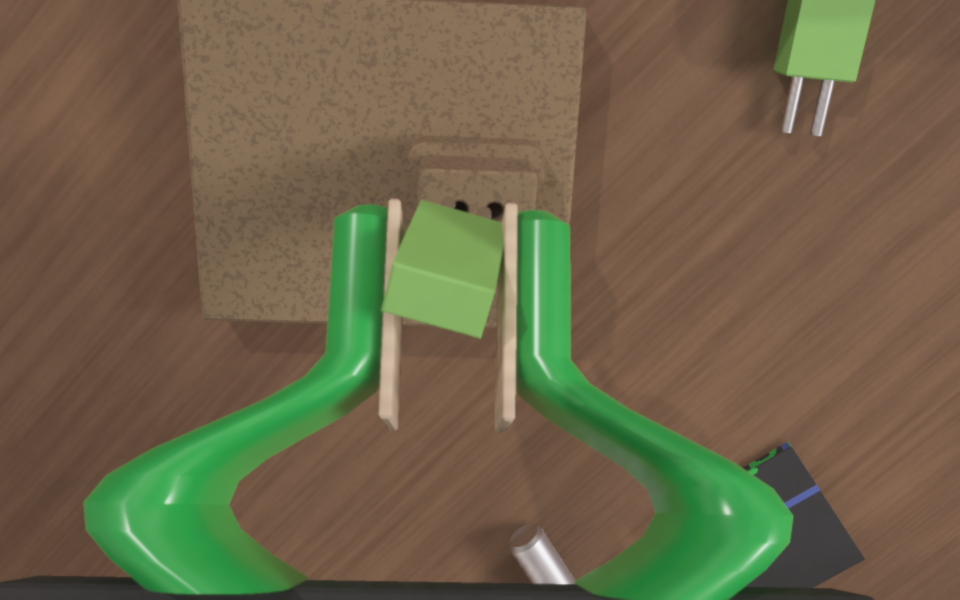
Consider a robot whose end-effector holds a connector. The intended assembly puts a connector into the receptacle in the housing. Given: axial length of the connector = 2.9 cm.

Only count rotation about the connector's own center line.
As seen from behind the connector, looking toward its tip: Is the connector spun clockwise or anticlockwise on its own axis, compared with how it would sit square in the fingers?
Clockwise
